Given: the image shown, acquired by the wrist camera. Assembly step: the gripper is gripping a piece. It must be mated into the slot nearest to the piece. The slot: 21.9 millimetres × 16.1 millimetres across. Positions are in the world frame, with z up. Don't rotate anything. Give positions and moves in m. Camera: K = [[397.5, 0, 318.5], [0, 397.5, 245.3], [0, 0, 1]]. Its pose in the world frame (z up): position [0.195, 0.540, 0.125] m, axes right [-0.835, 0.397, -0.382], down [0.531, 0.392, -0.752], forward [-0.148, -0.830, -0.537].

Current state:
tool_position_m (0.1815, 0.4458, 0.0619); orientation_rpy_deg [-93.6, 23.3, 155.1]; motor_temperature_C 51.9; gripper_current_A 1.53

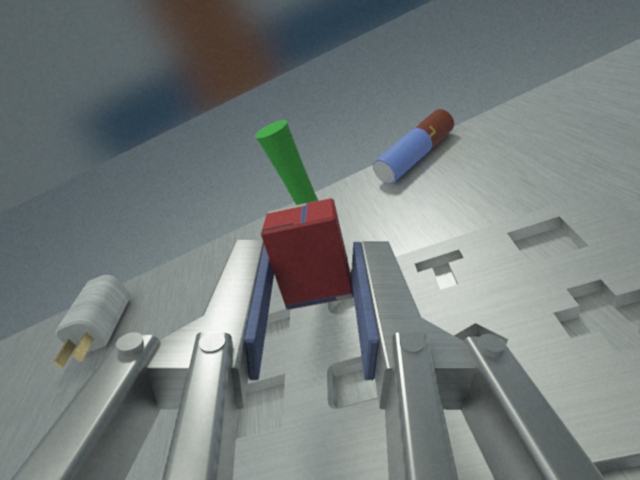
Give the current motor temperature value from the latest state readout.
51.9 C
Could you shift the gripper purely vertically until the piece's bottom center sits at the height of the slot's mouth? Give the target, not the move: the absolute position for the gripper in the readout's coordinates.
(0.1815, 0.4458, 0.0153)
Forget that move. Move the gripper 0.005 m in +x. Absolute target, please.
(0.1865, 0.4458, 0.0619)
